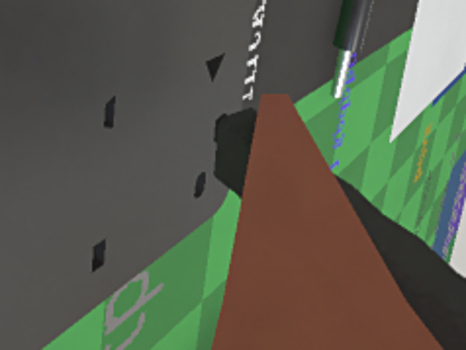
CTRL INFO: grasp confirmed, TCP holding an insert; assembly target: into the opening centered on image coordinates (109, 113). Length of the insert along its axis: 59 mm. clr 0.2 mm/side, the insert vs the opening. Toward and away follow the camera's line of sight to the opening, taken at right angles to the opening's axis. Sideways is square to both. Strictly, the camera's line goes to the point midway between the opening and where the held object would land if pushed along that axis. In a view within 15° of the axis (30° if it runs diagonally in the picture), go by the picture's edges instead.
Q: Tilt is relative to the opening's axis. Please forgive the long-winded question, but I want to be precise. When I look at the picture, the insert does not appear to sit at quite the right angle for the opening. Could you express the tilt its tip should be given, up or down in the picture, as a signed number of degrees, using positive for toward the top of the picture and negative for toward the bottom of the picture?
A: -10.3°

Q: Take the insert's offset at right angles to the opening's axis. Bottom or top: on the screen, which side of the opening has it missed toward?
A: top

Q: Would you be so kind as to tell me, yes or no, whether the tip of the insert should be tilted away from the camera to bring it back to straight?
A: No

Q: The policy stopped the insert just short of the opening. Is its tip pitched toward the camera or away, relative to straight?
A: Its tip is pitched away from the camera.

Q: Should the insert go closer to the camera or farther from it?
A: Closer
